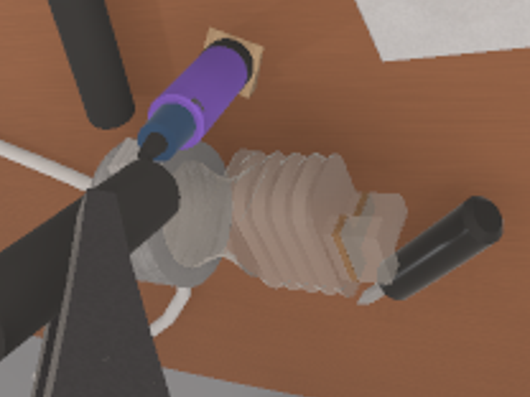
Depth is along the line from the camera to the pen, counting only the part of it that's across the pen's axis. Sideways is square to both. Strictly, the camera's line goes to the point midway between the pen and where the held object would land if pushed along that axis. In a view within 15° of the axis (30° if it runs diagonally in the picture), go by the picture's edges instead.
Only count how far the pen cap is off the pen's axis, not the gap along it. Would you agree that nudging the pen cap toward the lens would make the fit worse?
No
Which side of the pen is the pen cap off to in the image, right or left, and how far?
Right, 5 mm
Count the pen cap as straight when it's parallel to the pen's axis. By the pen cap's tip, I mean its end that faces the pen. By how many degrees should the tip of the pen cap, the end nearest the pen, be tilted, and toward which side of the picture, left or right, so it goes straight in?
7° to the left
